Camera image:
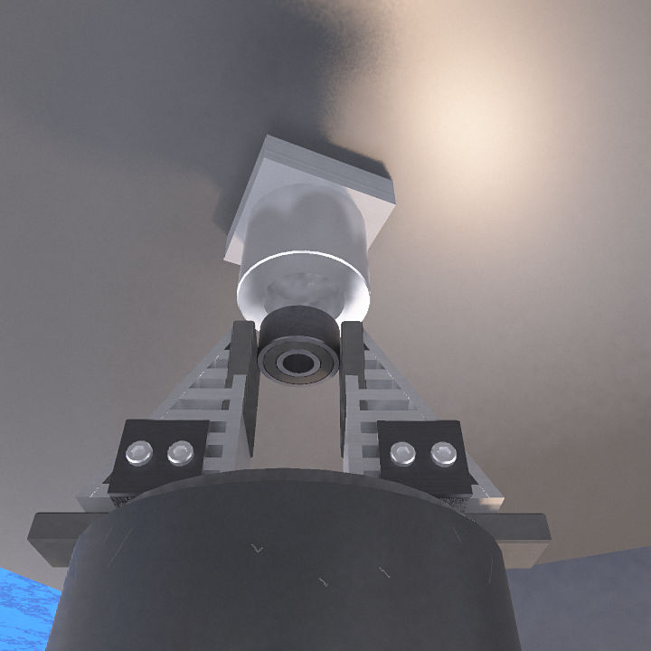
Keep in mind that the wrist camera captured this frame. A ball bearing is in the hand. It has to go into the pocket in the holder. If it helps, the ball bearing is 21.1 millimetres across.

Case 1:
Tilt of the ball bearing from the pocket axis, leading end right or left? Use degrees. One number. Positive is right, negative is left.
1

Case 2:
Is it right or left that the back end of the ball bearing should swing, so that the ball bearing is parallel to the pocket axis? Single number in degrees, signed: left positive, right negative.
-1

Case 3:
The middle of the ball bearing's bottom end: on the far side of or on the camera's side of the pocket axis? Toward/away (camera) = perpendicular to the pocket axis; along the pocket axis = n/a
Far side

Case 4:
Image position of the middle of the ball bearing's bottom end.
[299, 332]

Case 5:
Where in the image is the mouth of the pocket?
[303, 302]

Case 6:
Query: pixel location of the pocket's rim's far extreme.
[302, 329]

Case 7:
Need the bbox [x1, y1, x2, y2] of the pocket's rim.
[262, 272, 344, 329]

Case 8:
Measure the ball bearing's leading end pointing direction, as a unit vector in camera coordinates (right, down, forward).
[0.01, -0.75, 0.66]

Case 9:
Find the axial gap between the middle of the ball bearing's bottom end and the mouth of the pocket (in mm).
5.6

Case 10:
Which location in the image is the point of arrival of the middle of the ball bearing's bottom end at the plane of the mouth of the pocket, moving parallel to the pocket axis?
[300, 317]

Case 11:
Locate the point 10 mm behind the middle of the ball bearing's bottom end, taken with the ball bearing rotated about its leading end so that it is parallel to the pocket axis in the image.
[298, 362]

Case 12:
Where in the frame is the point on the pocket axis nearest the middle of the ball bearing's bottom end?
[303, 318]
